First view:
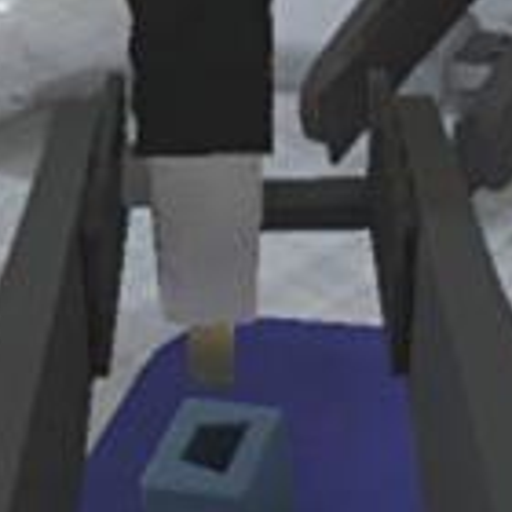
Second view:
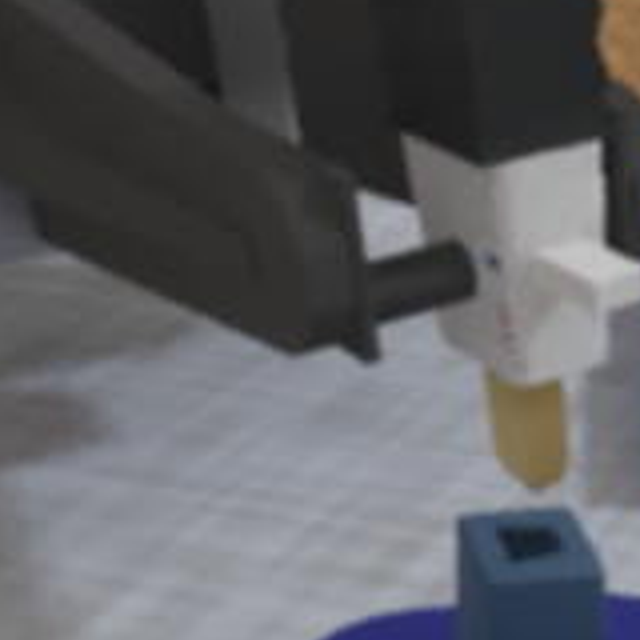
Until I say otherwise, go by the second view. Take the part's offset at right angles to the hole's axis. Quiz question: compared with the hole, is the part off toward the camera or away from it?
Toward it

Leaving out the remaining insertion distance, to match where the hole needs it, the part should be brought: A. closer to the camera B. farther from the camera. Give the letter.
B

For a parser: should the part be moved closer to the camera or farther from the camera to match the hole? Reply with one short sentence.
It should be moved farther from the camera.

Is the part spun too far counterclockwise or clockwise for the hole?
Counterclockwise

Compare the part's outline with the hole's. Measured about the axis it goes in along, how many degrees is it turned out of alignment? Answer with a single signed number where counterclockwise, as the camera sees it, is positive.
+18 degrees

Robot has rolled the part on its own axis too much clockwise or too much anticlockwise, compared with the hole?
anticlockwise

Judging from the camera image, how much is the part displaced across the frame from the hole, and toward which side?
0.6 mm toward the right

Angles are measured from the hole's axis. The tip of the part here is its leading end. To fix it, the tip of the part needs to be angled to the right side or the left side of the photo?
It needs to be angled to the left side.

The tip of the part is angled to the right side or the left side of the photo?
It is angled to the right side.

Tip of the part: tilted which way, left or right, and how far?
6° to the right
